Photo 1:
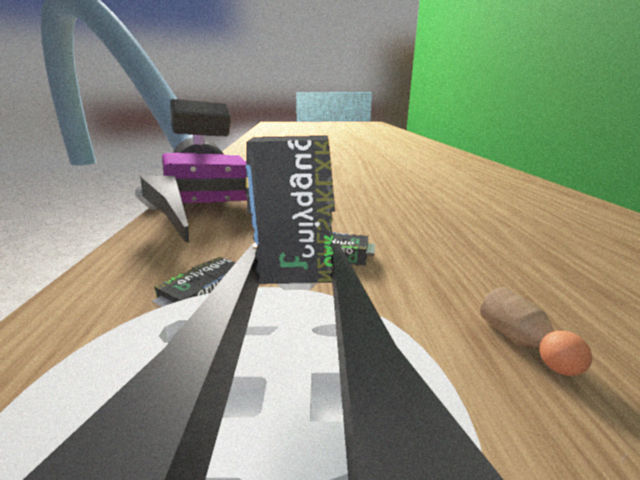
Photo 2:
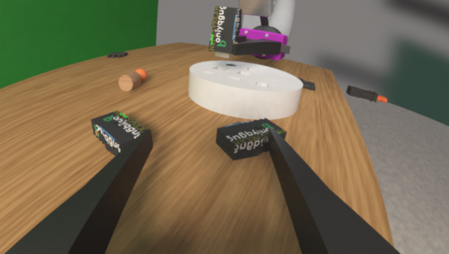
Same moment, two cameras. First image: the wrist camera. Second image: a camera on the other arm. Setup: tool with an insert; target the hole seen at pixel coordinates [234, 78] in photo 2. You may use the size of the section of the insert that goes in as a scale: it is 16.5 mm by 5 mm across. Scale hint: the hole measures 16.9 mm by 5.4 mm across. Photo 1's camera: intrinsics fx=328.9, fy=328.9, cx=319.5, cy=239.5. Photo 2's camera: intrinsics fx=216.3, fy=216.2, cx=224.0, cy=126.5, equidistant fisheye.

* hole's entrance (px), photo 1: x=256, y=330
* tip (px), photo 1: x=297, y=286
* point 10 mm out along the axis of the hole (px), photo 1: x=254, y=310
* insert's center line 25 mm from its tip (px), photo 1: x=293, y=226
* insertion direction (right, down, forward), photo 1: [0.00, 0.91, 0.41]
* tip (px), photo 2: x=222, y=56
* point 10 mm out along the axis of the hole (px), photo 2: x=235, y=69
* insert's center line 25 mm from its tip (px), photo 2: x=225, y=34
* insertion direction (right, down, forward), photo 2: [-0.10, 0.88, 0.47]
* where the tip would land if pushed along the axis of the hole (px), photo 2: x=220, y=75
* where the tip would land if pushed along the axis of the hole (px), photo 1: x=298, y=330
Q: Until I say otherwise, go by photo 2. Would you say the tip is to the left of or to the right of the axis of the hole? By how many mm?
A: left, 15.9 mm
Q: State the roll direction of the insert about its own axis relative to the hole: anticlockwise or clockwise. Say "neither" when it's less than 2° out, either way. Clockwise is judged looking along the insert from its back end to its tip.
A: neither
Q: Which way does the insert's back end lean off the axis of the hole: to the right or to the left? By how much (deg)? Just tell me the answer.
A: right, 0.9°
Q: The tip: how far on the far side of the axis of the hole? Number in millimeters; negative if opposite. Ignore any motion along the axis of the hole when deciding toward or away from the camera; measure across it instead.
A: 6.6
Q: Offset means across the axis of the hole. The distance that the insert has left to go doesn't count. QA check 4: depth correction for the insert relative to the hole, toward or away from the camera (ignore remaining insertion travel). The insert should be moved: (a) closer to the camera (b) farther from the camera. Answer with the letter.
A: a
